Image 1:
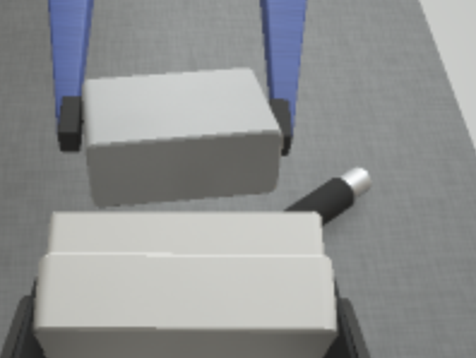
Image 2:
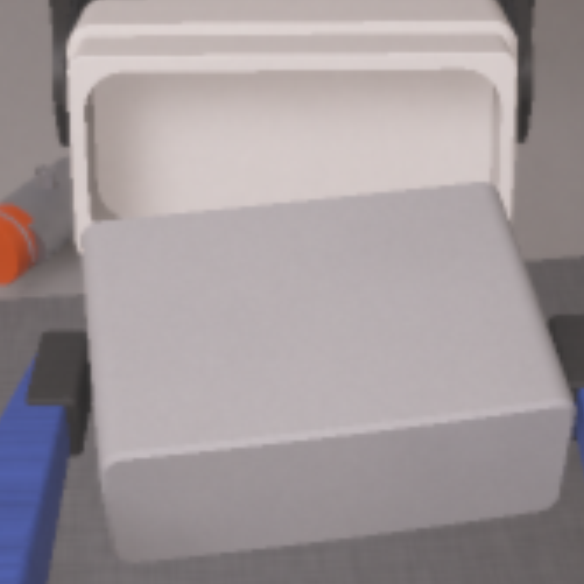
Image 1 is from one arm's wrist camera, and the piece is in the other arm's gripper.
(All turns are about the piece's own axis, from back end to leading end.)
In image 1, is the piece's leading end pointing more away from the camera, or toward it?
Toward
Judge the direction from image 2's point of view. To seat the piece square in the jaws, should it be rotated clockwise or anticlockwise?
Anticlockwise
